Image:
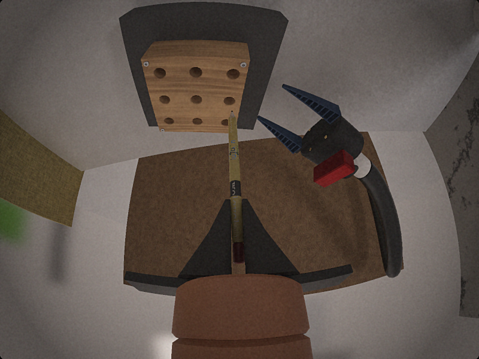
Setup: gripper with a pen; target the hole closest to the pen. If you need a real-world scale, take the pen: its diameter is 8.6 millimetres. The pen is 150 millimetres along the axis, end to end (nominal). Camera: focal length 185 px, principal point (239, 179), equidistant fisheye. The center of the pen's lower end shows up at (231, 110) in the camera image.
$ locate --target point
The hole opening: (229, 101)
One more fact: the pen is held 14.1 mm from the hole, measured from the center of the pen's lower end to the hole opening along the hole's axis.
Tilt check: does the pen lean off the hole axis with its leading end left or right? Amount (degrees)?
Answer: 1 degree left
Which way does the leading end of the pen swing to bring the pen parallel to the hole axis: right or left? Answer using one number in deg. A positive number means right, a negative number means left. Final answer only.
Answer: 1
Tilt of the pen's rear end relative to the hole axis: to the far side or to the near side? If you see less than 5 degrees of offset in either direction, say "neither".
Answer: neither
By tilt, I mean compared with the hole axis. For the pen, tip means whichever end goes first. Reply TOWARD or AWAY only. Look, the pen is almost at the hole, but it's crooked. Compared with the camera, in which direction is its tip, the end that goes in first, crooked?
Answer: AWAY
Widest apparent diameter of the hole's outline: 11 px
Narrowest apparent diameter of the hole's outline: 8 px
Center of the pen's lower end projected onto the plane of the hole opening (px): (231, 102)
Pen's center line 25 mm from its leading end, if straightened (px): (232, 127)
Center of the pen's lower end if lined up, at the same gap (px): (229, 109)
